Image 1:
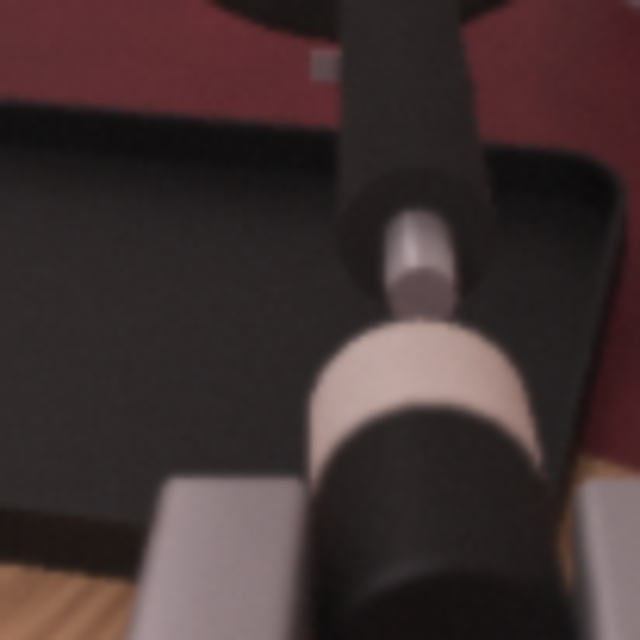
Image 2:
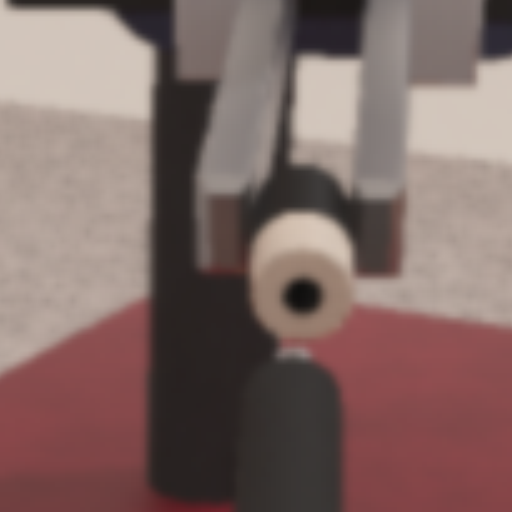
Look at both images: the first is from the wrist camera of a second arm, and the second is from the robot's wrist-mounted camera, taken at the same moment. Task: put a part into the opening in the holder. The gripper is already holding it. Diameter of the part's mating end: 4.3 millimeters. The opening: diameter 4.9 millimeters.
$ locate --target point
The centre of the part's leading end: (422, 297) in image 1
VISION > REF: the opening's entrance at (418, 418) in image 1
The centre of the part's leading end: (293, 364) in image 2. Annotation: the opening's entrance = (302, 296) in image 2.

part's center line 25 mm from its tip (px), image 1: (409, 143)
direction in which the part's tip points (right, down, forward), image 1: [0.01, 0.30, -0.95]
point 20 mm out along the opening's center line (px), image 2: (304, 384)
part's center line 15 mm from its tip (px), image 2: (291, 432)
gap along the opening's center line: 15.7 mm
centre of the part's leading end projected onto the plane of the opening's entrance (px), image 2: (292, 296)
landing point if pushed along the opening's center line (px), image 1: (438, 417)
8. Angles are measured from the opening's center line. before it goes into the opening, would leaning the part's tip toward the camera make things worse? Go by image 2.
no
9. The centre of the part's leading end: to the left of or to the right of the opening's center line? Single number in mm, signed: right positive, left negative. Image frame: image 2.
-1.1
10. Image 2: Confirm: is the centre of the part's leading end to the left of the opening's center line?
yes
